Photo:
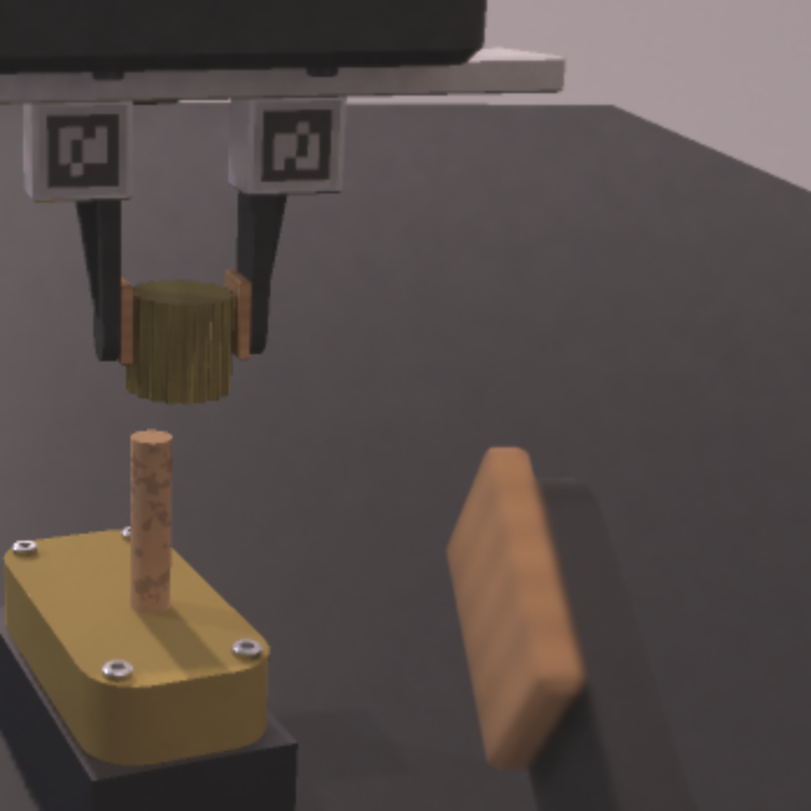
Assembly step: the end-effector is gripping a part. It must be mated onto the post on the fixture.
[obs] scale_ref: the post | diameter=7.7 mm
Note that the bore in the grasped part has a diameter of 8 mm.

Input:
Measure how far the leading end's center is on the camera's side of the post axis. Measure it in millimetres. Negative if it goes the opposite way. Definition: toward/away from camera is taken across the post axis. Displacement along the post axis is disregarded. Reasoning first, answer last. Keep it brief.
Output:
Leading end at [177, 388], post at [151, 436]
Gap along the axis ≈ 10.8 mm
Pushed straight on, it lands at [176, 444]
Its miss has a component of 7.8 px closer to the camera
Scale that way ≈ 1.73 px/mm
Offset = 7.8 / 1.73 = 4.5 mm
So: 4.5

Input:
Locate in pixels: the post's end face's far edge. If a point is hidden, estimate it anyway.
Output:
[151, 430]

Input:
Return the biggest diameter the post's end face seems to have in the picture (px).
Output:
41

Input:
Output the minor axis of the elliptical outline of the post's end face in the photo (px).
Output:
13

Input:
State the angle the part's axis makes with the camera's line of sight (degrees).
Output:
73

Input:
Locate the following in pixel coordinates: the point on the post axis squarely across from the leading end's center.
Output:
[152, 381]

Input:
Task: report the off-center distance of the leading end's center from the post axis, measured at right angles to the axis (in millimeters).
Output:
6.5
